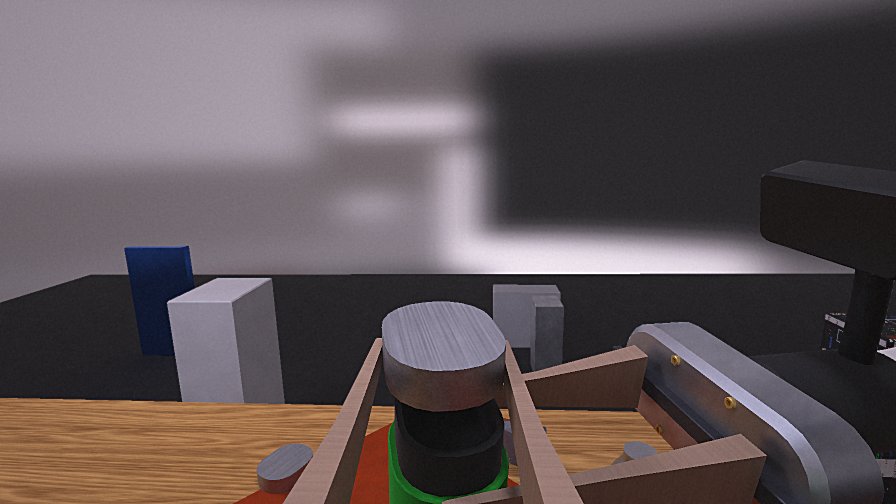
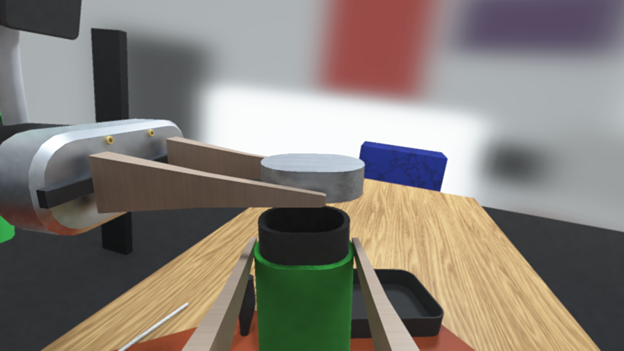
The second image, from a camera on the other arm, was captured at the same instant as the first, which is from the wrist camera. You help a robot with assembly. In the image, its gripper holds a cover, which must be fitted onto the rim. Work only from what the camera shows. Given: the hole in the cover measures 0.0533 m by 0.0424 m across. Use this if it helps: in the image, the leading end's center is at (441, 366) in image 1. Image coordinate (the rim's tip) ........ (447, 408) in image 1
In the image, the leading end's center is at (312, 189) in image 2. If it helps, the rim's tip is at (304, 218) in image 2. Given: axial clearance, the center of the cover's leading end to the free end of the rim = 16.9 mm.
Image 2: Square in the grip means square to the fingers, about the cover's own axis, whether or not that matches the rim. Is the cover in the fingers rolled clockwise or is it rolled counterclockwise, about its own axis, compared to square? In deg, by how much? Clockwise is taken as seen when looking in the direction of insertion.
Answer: Counterclockwise, 13 degrees
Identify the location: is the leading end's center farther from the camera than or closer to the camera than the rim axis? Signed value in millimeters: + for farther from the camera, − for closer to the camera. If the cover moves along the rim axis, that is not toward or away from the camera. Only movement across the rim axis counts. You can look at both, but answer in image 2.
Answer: 2.0
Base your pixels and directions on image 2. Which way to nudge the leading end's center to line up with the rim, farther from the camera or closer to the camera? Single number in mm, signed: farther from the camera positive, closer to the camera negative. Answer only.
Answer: -2.0
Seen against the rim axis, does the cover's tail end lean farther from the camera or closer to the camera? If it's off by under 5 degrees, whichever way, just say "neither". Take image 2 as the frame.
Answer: neither
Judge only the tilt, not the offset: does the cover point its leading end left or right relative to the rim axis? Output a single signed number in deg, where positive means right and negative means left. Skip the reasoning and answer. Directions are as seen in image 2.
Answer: -1
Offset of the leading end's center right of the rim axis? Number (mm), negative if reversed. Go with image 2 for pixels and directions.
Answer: 4.6
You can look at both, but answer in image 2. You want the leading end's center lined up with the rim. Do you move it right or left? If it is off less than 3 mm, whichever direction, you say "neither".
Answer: Left
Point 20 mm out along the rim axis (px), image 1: (448, 365)
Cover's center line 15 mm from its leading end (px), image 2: (312, 163)
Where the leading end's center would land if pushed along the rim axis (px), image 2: (311, 216)
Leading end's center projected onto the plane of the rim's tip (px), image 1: (440, 401)
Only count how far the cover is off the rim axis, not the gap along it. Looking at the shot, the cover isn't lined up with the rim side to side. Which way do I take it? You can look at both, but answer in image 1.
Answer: Right
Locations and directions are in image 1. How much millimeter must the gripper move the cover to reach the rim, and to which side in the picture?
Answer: 2.9 mm to the right
